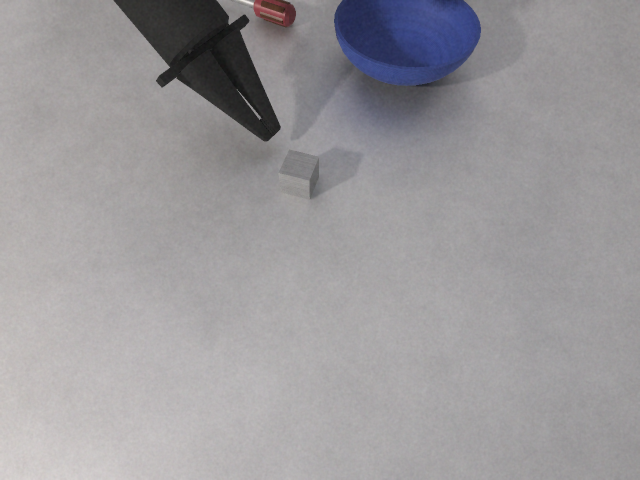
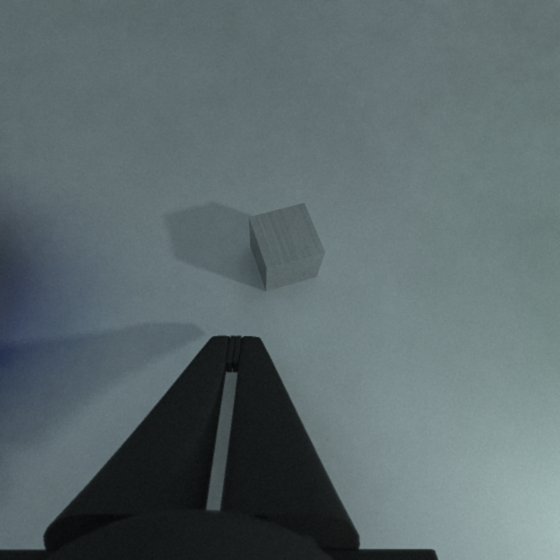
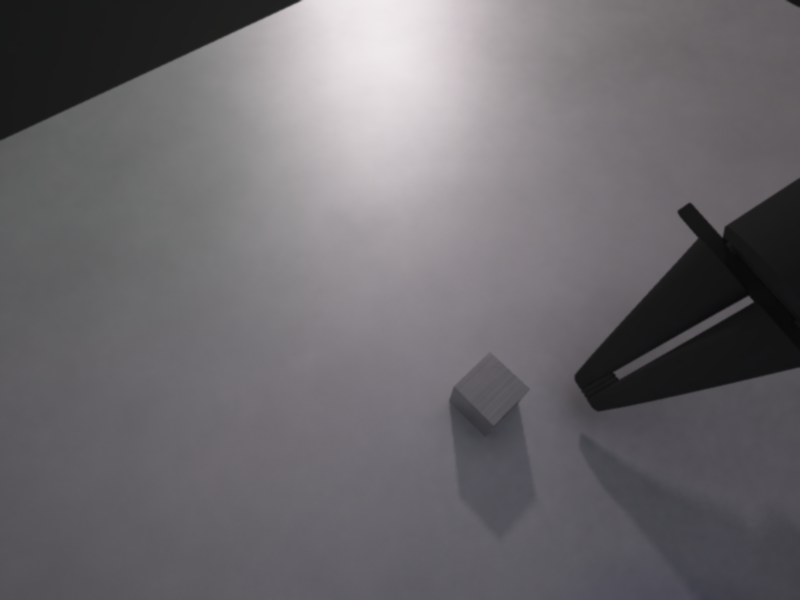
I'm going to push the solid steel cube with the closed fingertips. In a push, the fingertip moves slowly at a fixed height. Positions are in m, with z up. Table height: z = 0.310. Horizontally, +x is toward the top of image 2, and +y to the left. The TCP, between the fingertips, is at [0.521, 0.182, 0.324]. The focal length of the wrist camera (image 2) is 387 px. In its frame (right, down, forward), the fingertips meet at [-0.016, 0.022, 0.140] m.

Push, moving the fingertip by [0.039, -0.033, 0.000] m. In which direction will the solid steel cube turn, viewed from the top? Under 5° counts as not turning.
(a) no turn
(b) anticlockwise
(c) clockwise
b

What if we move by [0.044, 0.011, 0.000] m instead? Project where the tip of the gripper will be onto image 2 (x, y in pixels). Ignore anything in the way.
[214, 234]

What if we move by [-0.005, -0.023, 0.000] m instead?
[300, 354]

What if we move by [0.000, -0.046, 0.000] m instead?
[362, 341]
